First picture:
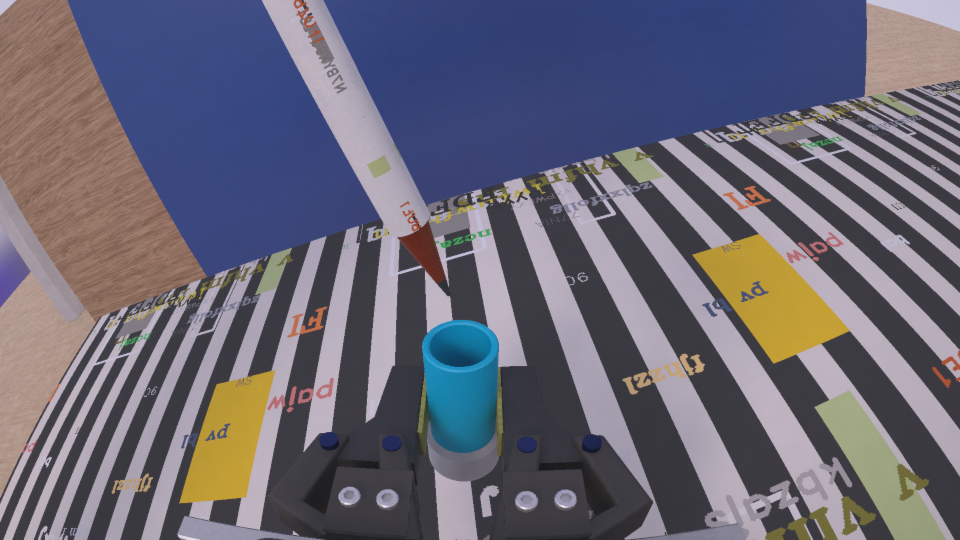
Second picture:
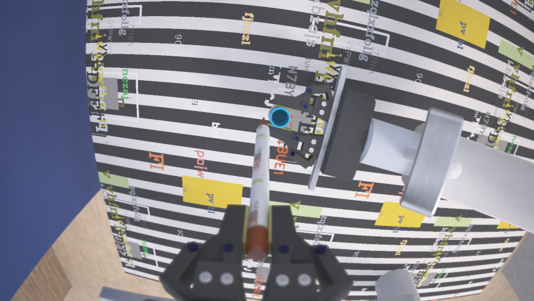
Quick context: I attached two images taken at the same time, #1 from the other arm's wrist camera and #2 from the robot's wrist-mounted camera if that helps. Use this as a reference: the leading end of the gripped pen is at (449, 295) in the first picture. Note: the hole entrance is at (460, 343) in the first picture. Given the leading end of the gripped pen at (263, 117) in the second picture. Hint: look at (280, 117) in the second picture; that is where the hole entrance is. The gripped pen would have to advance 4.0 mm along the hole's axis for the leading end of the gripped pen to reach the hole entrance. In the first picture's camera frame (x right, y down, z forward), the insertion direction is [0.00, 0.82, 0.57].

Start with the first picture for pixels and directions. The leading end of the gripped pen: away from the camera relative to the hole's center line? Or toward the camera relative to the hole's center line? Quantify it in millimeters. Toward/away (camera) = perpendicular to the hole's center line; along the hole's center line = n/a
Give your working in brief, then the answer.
Leading end at (449, 295), hole at (460, 343)
Gap along the axis ≈ 4.0 mm
Pushed straight in, it lands at (449, 307)
Its miss has a component of 36.7 px away from the camera
Scale that way ≈ 2.65 px/mm
Offset = 36.7 / 2.65 = 13.8 mm
=> Away, 13.8 mm

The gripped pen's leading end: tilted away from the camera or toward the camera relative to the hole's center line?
Away

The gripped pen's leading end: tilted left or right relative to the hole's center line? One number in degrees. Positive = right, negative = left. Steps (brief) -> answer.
Leading end at (449, 295)
50 mm back along its center line: (356, 123)
If it were straight, that would be at (442, 99)
The difference has a component of 86.2 px left
At about 4.9 px/mm, that's 86.2 / 4.9 = 17.6 mm
Its tail end leans asin(17.6 / 50) = 21° that way, so its leading end points right
=> 21

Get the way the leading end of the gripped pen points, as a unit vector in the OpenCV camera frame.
[0.34, 0.72, 0.60]

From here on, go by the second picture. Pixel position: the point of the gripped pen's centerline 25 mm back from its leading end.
(263, 131)

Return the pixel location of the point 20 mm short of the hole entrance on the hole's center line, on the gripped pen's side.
(280, 119)

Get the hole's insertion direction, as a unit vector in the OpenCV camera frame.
[0.01, -0.18, 0.98]

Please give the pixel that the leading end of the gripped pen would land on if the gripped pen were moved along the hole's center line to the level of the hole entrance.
(263, 117)

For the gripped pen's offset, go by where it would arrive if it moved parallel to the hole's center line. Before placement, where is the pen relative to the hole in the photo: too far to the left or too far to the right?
It's too far to the left.
